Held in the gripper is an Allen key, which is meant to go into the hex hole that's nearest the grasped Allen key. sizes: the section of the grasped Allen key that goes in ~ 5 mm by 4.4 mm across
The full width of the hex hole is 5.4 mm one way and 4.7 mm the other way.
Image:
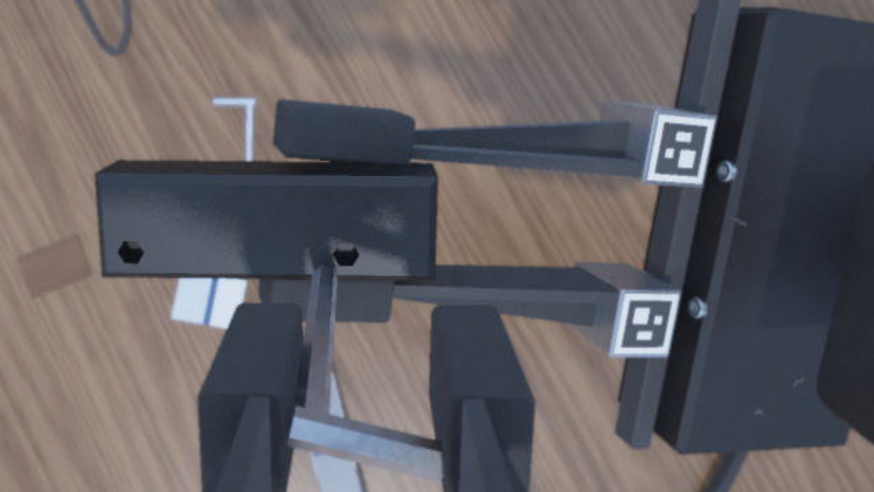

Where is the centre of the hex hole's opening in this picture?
[346, 254]
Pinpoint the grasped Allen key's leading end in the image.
[325, 275]
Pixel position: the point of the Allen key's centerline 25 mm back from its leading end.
[319, 334]
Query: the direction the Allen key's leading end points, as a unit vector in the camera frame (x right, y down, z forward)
[-0.01, -0.26, 0.97]
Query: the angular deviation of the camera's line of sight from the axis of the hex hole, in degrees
18
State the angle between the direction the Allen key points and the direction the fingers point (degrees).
2
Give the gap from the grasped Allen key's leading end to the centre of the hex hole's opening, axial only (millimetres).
2.0
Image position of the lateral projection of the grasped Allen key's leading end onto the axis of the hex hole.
[345, 258]
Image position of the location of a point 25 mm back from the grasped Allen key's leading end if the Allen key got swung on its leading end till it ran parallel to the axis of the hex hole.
[316, 327]
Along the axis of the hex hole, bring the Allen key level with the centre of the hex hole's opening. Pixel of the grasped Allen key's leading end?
[325, 272]
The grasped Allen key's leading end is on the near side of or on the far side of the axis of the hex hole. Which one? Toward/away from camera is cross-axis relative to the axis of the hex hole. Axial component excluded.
Far side
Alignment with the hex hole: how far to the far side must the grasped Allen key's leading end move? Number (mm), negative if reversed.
-4.2
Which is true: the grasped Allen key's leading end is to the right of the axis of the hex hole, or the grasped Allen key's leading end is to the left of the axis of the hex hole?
Left
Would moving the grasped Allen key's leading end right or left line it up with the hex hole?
Right
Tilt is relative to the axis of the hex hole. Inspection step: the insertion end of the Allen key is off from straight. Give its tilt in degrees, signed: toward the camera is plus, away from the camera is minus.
3°
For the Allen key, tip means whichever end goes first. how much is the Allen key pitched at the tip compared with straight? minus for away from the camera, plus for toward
+3°
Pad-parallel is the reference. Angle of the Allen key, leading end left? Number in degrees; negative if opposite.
1
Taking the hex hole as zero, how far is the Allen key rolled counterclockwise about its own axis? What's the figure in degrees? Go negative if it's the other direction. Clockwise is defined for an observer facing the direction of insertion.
-15
